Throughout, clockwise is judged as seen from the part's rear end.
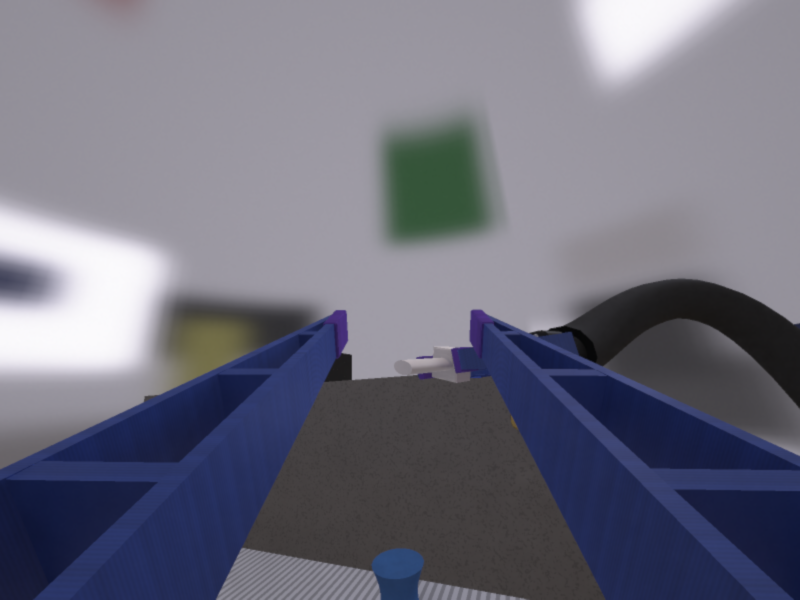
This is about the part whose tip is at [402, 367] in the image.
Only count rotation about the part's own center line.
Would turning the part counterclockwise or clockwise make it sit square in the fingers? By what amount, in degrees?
18° clockwise

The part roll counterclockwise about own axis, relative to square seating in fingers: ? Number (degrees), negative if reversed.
18
